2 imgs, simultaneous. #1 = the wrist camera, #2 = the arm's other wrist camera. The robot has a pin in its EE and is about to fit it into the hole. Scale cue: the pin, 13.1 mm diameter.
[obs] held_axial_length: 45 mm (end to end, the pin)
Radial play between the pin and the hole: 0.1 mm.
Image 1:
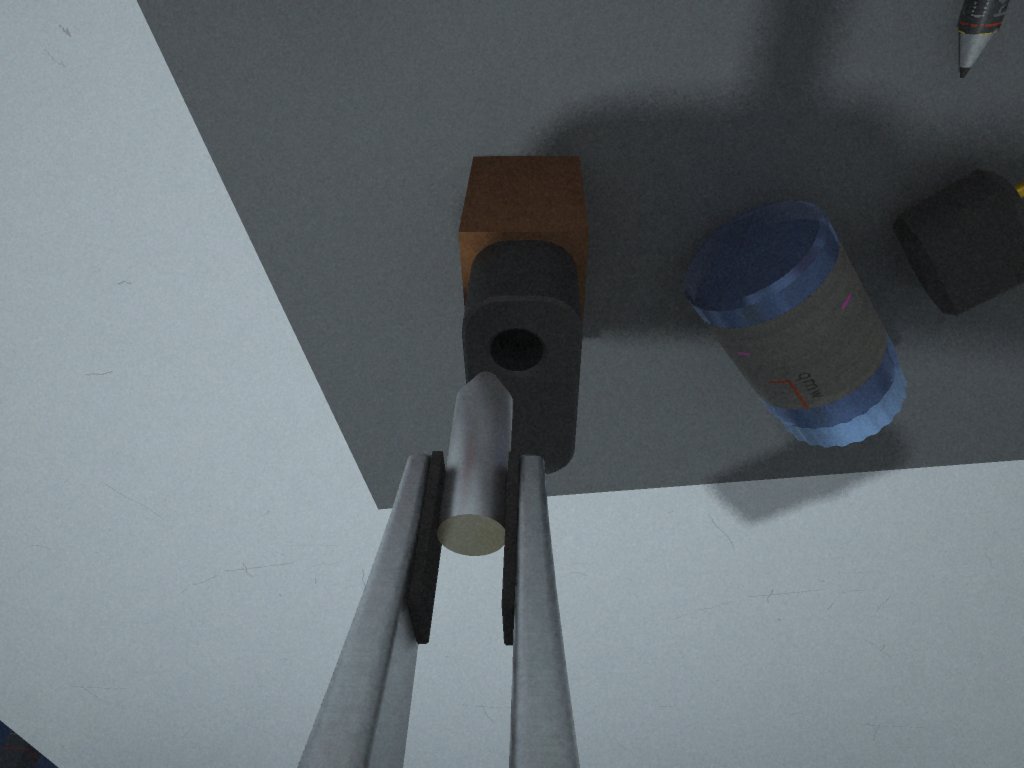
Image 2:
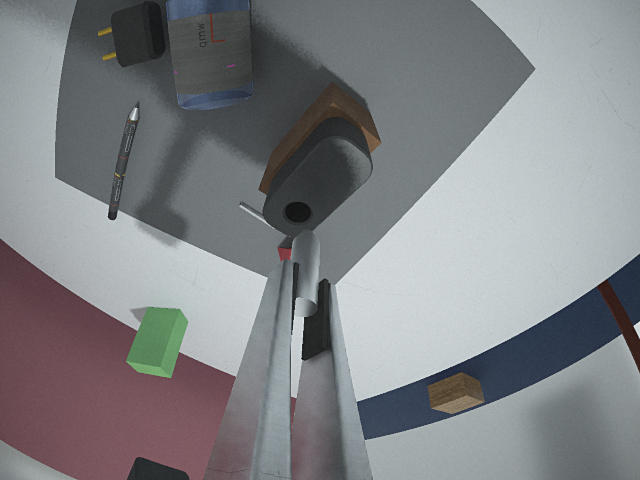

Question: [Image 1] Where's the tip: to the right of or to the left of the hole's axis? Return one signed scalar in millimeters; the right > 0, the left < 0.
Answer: -7
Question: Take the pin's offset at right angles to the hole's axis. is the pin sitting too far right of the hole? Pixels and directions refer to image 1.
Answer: no
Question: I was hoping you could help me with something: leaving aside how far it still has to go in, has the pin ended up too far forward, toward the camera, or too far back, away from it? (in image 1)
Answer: back
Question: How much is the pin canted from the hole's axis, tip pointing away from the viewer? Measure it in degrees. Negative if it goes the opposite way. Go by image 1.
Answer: 0
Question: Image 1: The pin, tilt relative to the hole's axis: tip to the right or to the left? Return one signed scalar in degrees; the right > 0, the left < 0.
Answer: 0
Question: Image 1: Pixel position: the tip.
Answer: (486, 380)
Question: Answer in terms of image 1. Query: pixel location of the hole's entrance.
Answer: (516, 353)
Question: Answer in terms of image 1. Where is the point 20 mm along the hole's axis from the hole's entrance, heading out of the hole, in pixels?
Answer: (514, 407)
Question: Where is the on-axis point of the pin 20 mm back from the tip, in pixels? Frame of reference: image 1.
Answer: (480, 440)
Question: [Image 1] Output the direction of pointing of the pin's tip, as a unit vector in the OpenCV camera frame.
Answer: [0.03, -0.66, 0.75]
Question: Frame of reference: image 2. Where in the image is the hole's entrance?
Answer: (297, 213)
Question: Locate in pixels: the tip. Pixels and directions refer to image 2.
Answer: (307, 233)
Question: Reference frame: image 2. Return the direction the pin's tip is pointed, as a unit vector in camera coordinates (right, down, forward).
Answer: [0.03, -0.66, 0.75]
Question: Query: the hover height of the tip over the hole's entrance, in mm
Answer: 10
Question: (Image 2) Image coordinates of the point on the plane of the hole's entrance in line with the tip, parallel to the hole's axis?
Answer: (308, 220)
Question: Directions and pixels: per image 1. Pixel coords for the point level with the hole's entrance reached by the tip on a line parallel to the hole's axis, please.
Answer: (489, 353)
